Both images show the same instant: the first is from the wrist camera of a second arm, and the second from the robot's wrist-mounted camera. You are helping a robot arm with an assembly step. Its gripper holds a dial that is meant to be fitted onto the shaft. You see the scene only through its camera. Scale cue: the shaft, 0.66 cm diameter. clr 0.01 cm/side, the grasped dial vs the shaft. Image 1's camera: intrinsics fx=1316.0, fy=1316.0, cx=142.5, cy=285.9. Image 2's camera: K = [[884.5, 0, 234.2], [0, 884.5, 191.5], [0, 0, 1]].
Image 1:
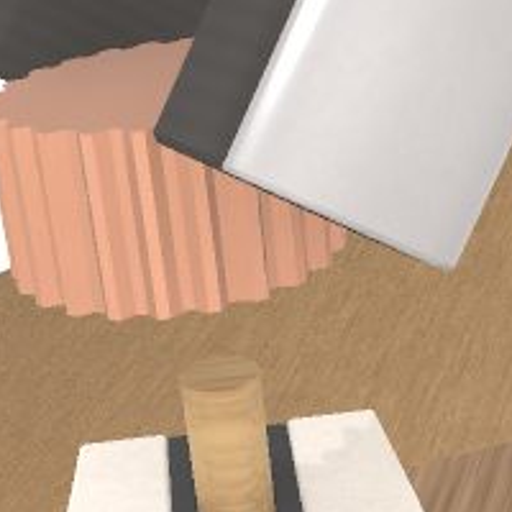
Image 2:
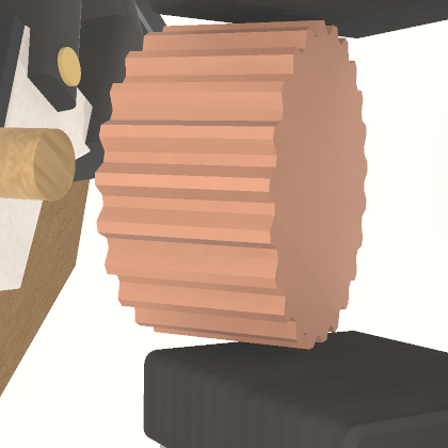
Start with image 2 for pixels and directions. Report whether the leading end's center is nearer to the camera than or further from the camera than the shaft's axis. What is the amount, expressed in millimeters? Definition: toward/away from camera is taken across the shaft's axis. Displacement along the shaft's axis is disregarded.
1.8 mm further

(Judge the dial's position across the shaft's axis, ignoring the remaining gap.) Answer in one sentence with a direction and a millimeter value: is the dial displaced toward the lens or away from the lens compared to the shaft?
It is displaced 1.8 mm away from the lens.

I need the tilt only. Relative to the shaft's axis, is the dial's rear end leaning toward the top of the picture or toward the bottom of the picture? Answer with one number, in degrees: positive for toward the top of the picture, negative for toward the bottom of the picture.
0
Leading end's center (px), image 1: x=178, y=248
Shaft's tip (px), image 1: x=219, y=373
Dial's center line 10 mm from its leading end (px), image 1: x=161, y=128
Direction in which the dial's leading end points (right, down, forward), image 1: [0.13, 0.91, 0.39]
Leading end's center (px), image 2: x=175, y=179
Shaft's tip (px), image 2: x=55, y=164
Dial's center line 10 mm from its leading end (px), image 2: x=283, y=183
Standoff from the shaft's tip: 11.4 mm
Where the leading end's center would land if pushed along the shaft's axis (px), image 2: x=65, y=174
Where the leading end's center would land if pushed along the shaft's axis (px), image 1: x=195, y=376
